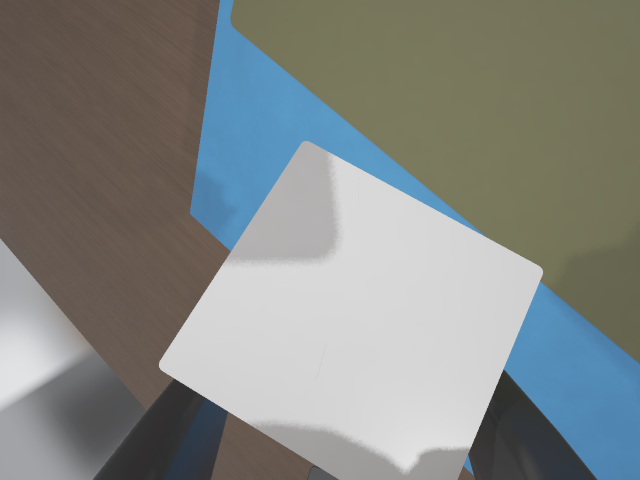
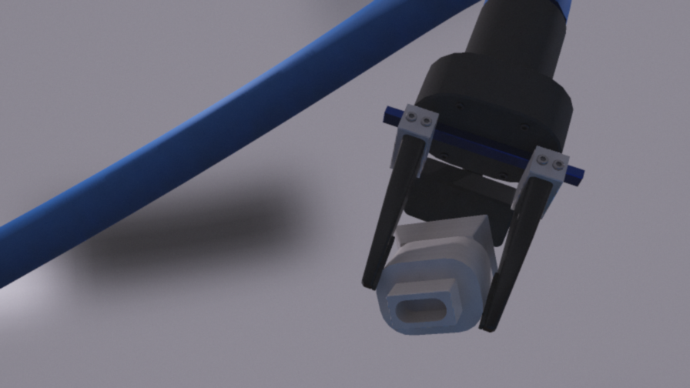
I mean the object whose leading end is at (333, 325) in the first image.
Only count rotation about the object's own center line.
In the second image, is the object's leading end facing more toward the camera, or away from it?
Toward
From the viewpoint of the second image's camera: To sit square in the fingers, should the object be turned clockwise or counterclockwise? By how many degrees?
Clockwise, 29 degrees
